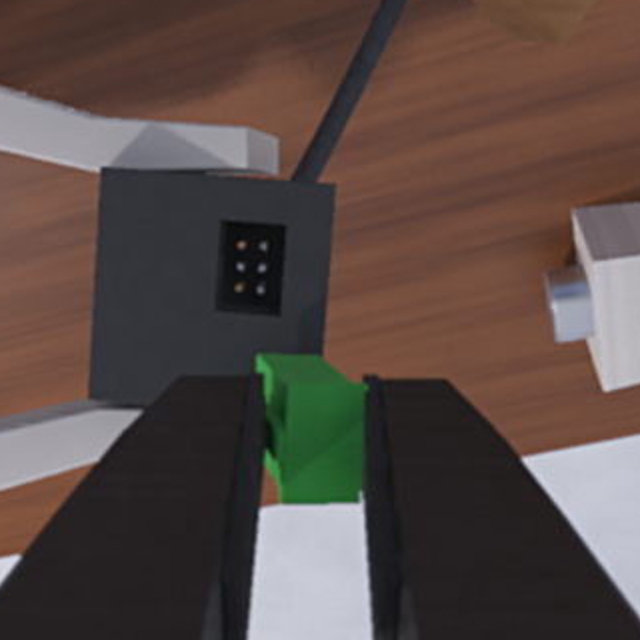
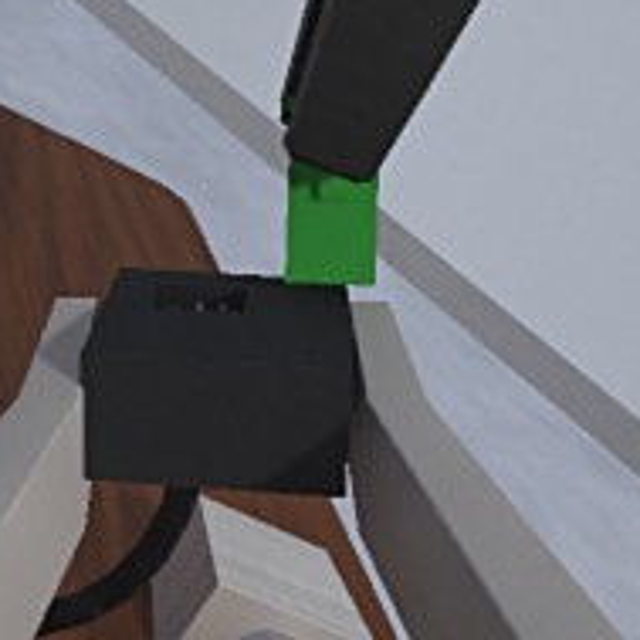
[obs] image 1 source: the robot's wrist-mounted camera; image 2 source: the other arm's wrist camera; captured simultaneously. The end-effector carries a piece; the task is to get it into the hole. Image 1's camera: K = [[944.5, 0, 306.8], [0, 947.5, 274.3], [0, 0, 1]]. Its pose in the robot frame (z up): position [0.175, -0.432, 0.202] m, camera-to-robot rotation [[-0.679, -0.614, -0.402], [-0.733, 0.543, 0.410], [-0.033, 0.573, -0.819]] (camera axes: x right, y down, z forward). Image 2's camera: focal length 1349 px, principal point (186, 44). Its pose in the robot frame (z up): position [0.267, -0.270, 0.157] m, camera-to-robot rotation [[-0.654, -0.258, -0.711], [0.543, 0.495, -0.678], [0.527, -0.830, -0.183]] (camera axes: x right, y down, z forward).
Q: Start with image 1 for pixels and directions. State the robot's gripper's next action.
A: Swing the piece's rear end 11 deg to the left, pivoting on its tip. Move the piece 5 mm to the left and 18 mm toward the top of the picture. Then push it straight in.
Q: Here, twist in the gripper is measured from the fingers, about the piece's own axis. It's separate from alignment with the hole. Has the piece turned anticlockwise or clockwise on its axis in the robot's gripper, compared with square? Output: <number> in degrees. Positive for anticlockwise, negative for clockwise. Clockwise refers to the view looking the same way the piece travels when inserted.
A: -2
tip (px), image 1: (285, 398)
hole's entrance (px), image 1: (250, 268)
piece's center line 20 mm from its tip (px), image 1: (316, 434)
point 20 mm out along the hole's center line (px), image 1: (240, 280)
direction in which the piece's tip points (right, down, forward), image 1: [-0.20, -0.08, 0.98]
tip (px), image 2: (329, 280)
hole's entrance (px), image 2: (198, 297)
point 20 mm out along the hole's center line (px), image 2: (202, 151)
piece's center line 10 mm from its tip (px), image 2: (331, 206)
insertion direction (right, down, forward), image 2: [-0.02, 0.99, 0.16]
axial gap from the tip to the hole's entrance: 1 mm
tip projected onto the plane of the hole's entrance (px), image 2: (328, 289)
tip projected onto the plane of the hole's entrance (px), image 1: (286, 396)
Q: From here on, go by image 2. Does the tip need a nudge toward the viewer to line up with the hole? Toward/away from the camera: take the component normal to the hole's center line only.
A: yes
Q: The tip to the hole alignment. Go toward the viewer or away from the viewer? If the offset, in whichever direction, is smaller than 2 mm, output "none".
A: toward
